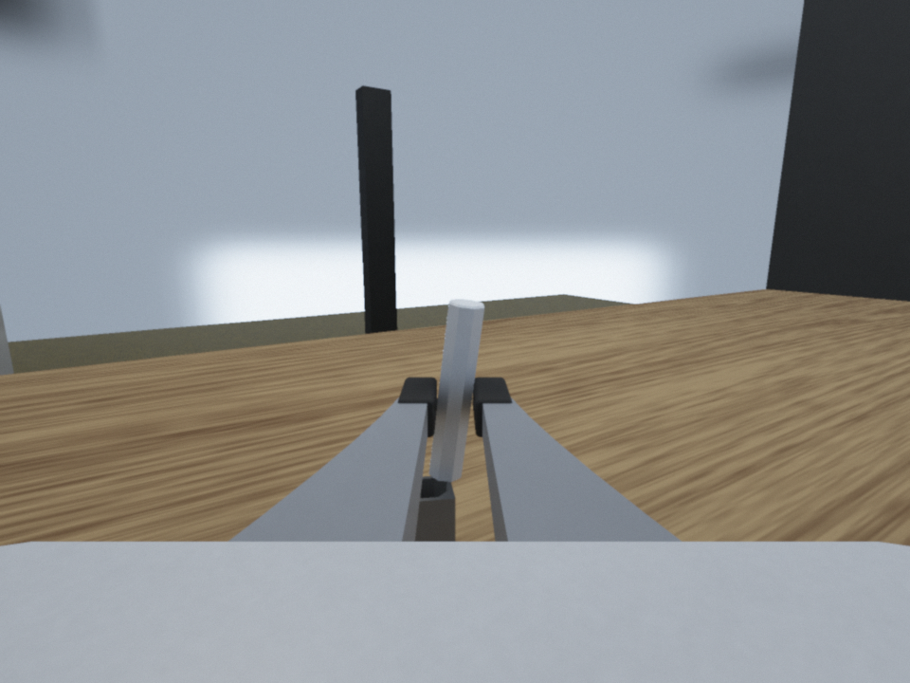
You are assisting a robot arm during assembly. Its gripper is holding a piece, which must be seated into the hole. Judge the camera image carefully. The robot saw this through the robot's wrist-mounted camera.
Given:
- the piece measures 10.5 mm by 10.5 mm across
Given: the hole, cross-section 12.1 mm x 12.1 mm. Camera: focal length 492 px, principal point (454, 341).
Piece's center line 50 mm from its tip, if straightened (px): (444, 324)
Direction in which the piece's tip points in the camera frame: [-0.12, 0.95, 0.28]
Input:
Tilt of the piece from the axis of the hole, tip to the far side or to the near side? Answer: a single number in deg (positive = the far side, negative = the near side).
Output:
+4
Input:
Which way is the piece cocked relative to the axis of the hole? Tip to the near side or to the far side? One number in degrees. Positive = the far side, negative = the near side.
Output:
+4
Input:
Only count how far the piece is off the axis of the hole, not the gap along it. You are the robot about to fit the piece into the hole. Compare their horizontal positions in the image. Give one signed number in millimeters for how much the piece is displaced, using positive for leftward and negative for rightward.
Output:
-5.5 mm
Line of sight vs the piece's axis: 59°
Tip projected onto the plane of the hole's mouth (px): (445, 476)
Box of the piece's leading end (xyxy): [430, 466, 459, 482]
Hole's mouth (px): (428, 487)
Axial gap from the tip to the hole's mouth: 0.8 mm
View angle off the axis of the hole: 61°
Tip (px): (445, 474)
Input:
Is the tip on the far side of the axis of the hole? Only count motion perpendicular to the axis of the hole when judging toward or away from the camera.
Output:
Yes
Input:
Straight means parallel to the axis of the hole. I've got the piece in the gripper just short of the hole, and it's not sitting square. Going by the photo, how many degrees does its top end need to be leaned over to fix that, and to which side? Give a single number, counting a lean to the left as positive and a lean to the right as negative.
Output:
7°
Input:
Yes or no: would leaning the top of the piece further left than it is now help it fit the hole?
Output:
yes
